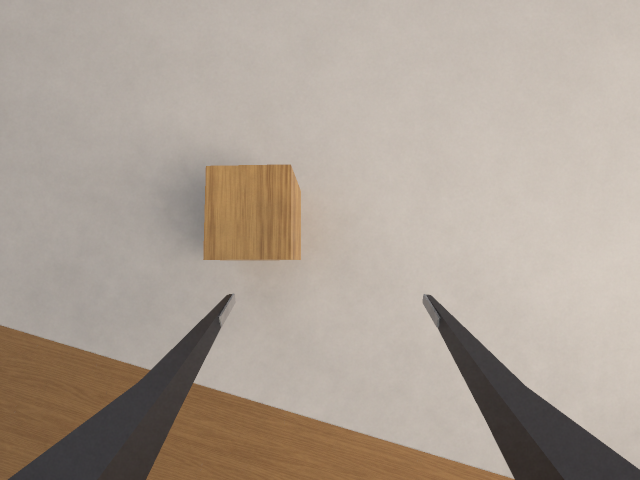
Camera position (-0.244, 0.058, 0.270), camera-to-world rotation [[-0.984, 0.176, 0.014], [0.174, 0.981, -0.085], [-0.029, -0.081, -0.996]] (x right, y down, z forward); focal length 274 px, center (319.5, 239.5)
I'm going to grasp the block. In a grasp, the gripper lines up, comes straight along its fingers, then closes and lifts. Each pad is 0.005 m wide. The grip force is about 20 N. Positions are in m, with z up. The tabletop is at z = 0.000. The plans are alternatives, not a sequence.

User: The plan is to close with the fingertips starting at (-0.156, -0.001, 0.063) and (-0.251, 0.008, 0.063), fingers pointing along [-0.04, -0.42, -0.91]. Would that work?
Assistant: Yes.

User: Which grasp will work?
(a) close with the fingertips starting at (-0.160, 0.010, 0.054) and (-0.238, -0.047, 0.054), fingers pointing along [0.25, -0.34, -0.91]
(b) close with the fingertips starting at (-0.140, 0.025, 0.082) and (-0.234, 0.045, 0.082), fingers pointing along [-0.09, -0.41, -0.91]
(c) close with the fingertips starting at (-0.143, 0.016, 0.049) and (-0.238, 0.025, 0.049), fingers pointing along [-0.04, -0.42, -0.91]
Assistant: (c)

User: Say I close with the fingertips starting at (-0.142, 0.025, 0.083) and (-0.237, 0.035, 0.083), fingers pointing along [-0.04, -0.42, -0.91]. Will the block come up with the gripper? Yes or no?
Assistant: No

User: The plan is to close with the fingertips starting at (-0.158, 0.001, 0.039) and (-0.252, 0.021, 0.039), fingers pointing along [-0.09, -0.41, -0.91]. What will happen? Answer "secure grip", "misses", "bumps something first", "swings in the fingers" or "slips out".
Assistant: secure grip

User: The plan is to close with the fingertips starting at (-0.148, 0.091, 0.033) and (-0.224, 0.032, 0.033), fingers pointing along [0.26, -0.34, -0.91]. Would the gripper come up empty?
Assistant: Yes.
